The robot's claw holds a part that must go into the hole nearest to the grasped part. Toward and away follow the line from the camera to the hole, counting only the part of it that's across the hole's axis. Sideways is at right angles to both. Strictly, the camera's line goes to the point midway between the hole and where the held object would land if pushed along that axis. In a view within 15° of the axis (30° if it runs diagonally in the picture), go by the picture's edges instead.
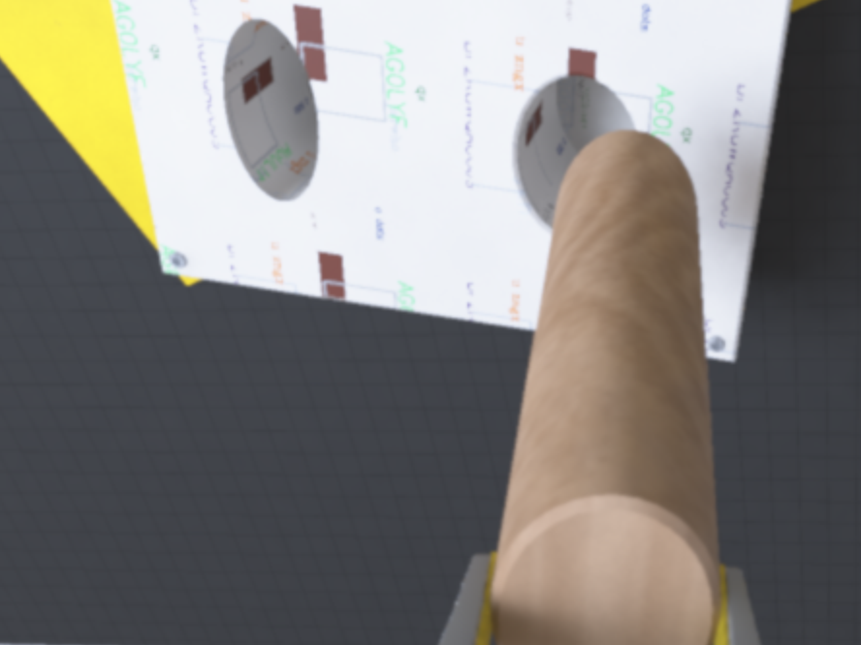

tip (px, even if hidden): [627, 220]
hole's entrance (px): [578, 162]
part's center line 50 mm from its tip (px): [620, 351]
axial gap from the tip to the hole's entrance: 39 mm
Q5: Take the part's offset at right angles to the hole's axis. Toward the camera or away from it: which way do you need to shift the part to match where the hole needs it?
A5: Away
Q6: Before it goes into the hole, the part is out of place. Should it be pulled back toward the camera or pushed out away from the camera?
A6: Pushed out
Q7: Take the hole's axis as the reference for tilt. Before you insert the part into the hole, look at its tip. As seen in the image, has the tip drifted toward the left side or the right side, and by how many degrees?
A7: The left side, 7.7 degrees
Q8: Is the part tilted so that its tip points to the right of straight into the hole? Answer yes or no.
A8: no
